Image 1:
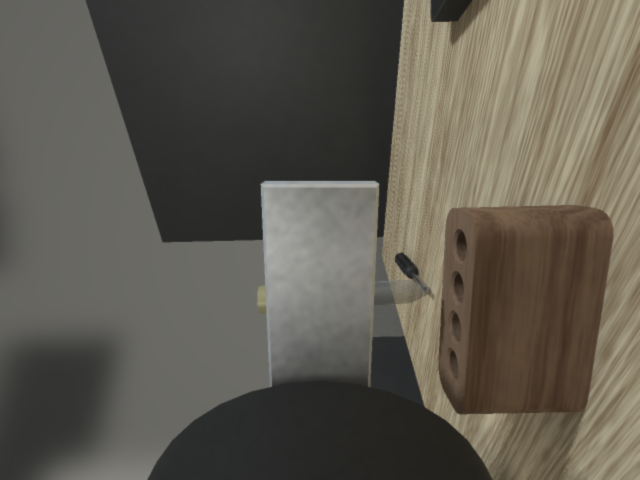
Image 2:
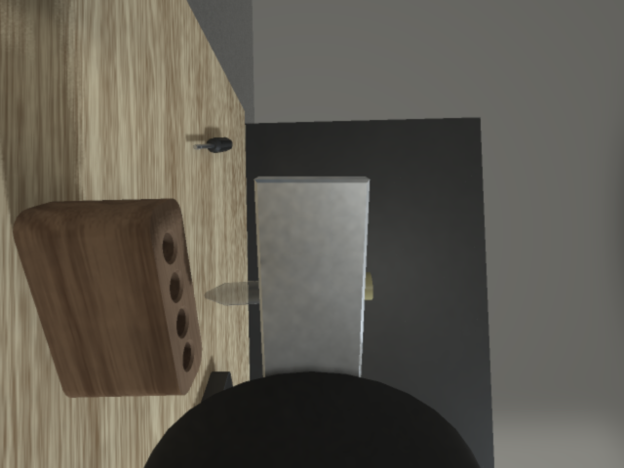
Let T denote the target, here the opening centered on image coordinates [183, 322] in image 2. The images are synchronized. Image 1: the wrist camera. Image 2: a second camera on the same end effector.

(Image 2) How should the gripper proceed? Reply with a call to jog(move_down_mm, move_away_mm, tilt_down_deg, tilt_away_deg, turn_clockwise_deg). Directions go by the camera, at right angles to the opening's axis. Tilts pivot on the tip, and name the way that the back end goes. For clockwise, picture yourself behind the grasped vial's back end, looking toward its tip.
jog(12.7, -9.3, 2, 1, 0)
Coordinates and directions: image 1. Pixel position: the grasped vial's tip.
(430, 290)
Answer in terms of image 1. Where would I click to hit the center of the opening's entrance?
(456, 287)
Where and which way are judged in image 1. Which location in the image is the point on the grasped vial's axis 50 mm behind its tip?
(330, 295)
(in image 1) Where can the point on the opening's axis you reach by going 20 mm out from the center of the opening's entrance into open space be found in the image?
(412, 288)
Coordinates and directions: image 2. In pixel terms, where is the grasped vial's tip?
(205, 295)
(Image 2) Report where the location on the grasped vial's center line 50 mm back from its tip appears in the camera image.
(302, 289)
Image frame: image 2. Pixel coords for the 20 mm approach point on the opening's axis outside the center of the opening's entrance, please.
(224, 321)
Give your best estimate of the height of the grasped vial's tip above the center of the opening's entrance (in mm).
7.1 mm
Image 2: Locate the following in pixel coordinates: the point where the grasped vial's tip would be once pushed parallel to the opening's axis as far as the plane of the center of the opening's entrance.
(191, 295)
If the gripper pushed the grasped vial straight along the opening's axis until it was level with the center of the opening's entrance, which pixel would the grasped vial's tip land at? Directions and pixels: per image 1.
(444, 289)
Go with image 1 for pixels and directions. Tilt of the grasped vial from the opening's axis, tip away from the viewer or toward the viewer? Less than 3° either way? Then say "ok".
ok
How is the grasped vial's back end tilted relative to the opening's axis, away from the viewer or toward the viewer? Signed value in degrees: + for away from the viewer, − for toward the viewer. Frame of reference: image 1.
1
